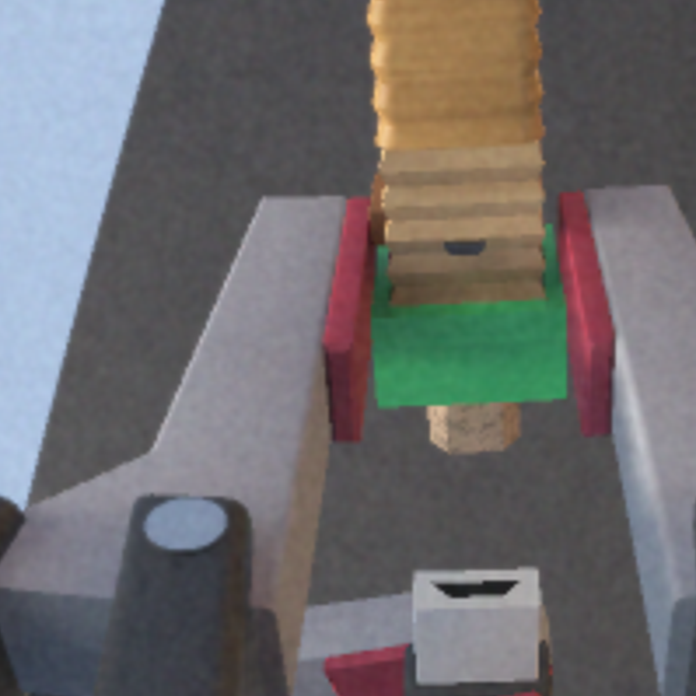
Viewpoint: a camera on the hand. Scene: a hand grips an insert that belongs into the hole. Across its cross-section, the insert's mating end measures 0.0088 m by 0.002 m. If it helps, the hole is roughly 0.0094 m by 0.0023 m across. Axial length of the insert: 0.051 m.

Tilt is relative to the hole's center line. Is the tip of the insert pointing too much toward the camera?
Yes
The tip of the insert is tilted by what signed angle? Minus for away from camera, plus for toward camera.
+2°
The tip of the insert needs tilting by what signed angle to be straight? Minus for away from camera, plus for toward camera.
-2°
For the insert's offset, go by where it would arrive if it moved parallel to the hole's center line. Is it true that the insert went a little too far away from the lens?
Yes
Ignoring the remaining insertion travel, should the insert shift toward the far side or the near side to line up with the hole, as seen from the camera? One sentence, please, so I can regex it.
It should shift toward the near side.
